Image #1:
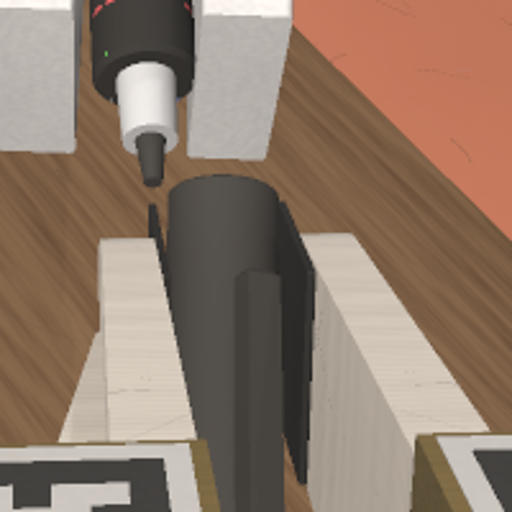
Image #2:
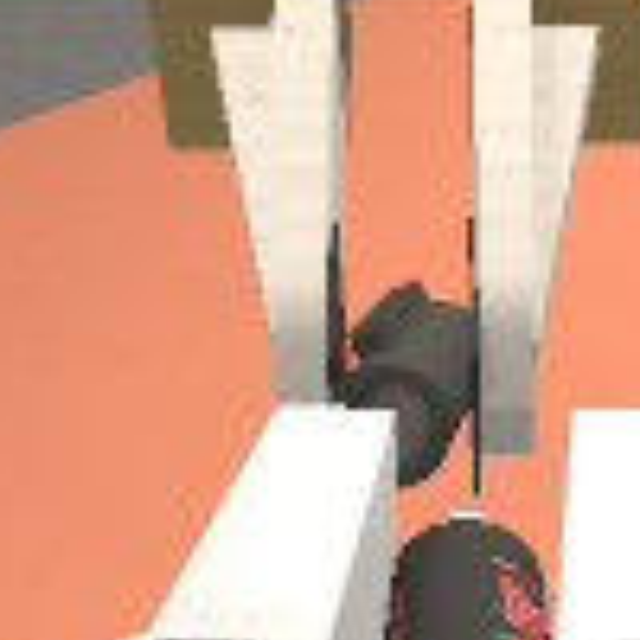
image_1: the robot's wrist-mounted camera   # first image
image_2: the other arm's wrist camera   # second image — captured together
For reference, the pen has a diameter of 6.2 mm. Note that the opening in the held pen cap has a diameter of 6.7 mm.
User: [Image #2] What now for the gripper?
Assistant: Tilt the held pen cap's tail end 5° left and 11° closer to the camera, pivoting on its leading end. Shift the held pen cap 6.1 mm right and 5.6 mm farther from the camera. Then slide it straight on.
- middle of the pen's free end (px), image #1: [153, 182]
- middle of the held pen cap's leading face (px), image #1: [222, 194]
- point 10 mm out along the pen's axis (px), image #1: [159, 272]
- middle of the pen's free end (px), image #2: [465, 522]
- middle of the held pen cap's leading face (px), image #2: [387, 427]
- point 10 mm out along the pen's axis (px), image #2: [464, 475]
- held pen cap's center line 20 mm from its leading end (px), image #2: [411, 390]
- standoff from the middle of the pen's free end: 5.3 mm
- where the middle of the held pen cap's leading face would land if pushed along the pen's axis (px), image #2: [385, 451]
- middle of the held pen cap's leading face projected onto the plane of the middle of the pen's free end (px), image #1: [217, 146]
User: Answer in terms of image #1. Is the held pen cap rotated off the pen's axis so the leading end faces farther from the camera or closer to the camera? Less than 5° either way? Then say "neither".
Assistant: closer
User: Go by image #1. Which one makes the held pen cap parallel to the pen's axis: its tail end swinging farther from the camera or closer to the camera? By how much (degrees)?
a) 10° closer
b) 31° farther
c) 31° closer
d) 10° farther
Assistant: a
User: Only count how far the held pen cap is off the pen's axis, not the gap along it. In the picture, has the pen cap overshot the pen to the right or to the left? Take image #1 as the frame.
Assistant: It has overshot to the right.
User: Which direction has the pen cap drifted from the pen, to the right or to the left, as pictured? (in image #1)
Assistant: It has drifted to the right.
